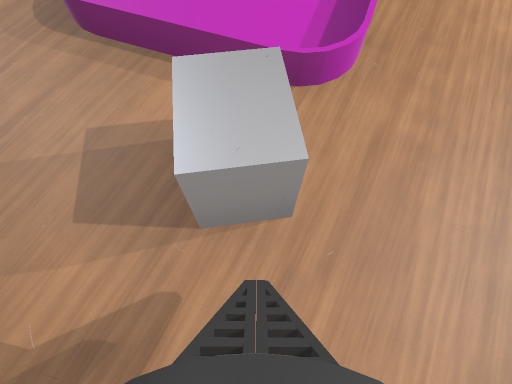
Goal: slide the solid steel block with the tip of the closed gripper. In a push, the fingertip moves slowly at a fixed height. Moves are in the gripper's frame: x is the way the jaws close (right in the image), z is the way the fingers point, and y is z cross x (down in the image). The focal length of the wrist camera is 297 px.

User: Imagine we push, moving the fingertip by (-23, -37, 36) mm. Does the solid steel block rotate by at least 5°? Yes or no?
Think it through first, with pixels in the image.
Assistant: The push goes from (256, 285) to (208, 175).
In the image, it goes mostly up.
The center of mass is at (237, 144). Projected to the push's height, it's at (236, 136).
The push's line passes left of the center of mass.
Pushing up, left of the center of mass, turns it clockwise.
Answer: Yes

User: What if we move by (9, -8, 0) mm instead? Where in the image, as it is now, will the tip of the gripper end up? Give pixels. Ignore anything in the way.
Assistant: (277, 268)

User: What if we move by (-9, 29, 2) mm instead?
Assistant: (234, 338)

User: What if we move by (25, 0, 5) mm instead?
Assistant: (314, 278)
